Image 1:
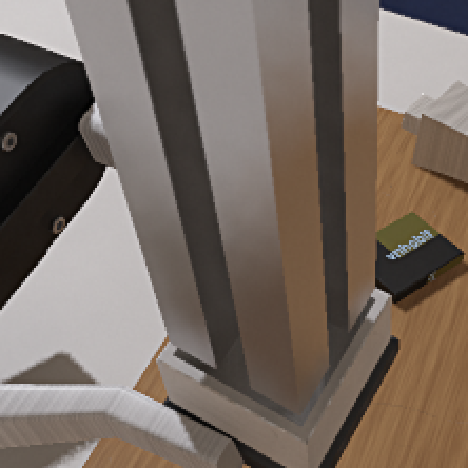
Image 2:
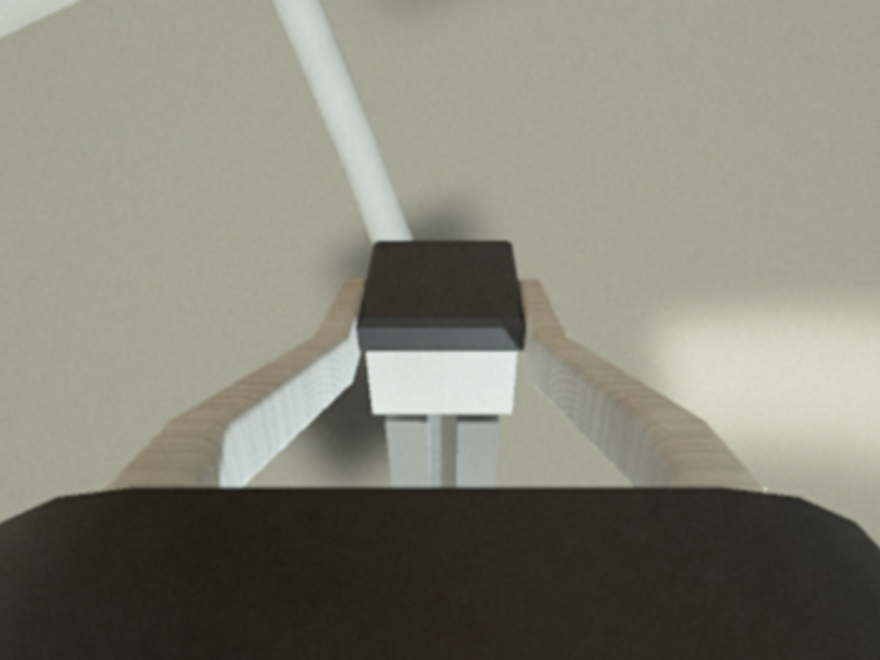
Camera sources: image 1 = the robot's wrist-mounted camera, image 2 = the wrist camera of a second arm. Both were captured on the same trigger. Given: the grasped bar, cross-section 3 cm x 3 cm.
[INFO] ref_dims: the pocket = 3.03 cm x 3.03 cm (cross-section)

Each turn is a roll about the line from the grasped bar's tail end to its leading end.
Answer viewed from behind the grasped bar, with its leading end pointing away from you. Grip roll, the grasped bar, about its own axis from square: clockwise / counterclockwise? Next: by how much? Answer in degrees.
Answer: Clockwise, 29°
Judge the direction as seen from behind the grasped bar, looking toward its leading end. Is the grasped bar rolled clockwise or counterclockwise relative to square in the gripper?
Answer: Clockwise
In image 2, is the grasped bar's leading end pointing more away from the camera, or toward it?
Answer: Toward
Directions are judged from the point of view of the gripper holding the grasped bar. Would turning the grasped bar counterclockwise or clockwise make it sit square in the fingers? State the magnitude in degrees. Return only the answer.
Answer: Counterclockwise, 29°
